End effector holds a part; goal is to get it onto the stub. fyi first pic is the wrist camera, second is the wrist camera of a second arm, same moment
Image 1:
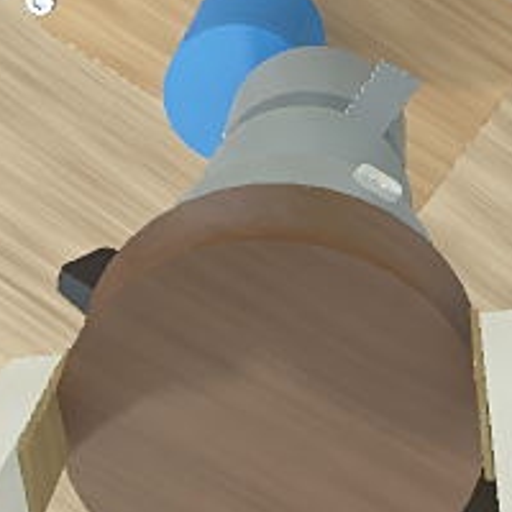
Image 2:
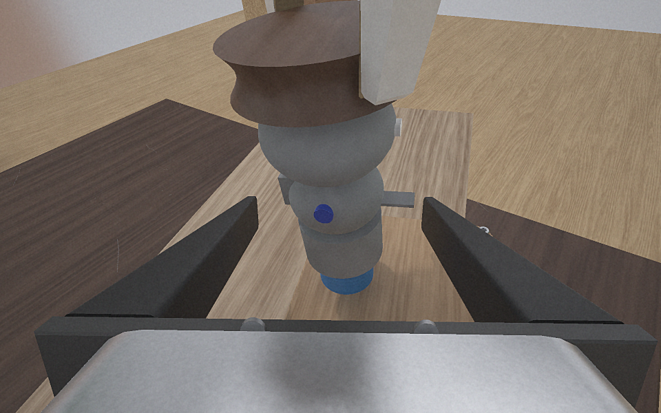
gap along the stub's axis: 0.10 cm
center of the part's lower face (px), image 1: (317,127)
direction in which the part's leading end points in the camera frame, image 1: [0.00, -0.34, 0.94]
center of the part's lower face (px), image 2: (344,248)
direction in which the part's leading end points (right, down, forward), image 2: [0.12, 0.74, 0.66]
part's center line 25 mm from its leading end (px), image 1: (307,196)
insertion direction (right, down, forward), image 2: [0.07, 0.76, 0.65]
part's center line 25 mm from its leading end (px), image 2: (337,200)
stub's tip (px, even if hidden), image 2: (343,224)
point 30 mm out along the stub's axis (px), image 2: (340,166)

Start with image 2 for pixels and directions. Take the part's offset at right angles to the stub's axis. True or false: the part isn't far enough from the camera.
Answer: True

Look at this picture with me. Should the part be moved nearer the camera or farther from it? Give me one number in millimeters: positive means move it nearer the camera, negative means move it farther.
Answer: -14.5 mm
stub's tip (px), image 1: (238,96)

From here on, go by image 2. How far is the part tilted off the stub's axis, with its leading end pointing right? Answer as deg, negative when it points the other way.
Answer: 3

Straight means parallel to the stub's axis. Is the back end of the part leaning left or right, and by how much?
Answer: Left, 3°
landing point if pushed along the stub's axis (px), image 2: (344,249)
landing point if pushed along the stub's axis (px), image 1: (318,124)

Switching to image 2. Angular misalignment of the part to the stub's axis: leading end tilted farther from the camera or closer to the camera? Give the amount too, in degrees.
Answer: 1 deg farther
